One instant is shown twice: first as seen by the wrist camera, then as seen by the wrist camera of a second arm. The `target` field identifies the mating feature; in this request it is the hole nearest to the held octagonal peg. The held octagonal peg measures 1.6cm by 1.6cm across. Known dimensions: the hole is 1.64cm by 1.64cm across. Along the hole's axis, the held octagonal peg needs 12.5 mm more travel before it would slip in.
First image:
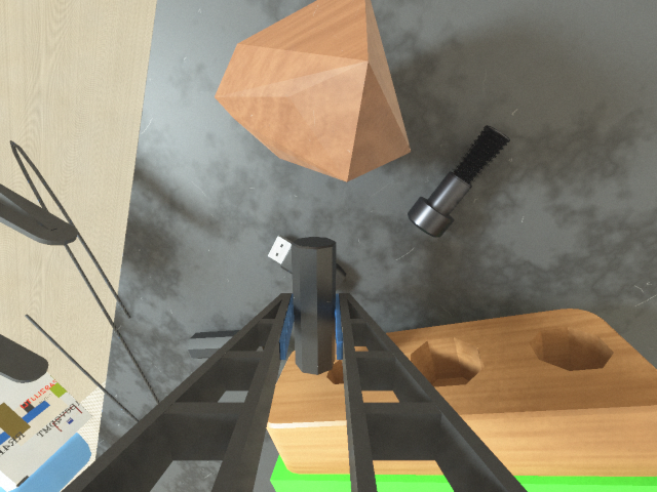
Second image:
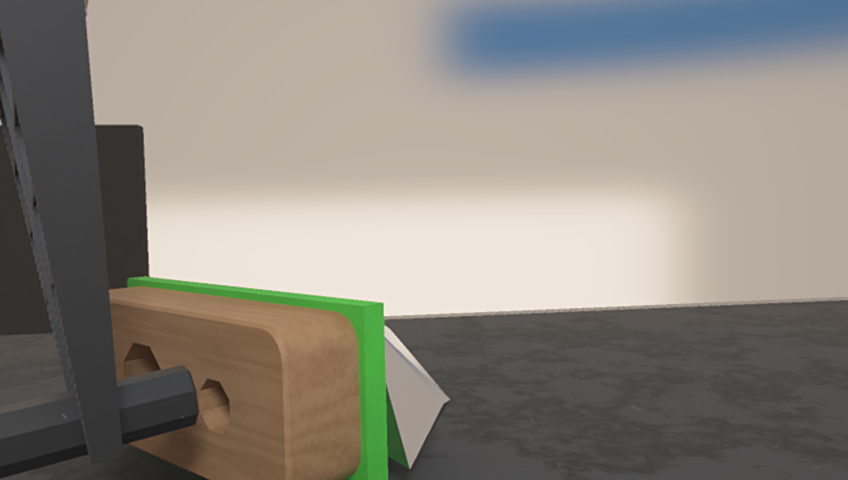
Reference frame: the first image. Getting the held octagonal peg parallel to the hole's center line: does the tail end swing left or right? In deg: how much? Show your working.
Leading end at x=315, y=362
50 mm back along its center line: x=314, y=252
If it were straight, that would be at x=274, y=259
The difference has a component of 39.7 px right
At about 2.61 px/mm, that's 39.7 / 2.61 = 15.2 mm
Its tail end leans asin(15.2 / 50) = 18° that way, so its leading end points left
Final answer: left, 18°
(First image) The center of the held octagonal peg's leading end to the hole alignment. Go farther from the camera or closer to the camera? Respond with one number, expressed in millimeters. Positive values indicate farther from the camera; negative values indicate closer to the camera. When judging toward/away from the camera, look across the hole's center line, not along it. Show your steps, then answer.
The first image: leading end at x=315, y=362, hole at x=344, y=370
The second image: leading end at x=190, y=394, hole at x=214, y=406
Let g be the gap along the axis, d the offset away from the first image's camera, and s the offset to the right in the first image
s ≈ -10.8 mm
In the first image it looks 7.2 mm out along the axis: 0.78 g + 0.62 d + 0.03 s = 7.2
In the second image it looks -5.0 mm across the axis (down is positive): 0.99 d + 0.14 s = -5.0
Solving: g = 12.4 mm, d = -3.5 mm
Final answer: 3.5
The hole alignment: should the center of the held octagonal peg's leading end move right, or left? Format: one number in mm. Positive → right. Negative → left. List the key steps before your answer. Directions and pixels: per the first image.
Leading end at x=315, y=362, hole at x=344, y=370
Gap along the axis ≈ 12.5 mm
Pushed straight in, it lands at x=324, y=385
Its miss has a component of 24.1 px left
Scale that way ≈ 2.22 px/mm
Offset = 24.1 / 2.22 = 10.9 mm
Final answer: 10.9
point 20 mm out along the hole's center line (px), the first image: x=331, y=334
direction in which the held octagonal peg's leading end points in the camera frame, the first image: [0.00, 0.96, 0.29]
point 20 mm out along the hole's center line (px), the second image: x=152, y=423
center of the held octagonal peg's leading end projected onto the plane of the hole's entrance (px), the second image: x=228, y=384
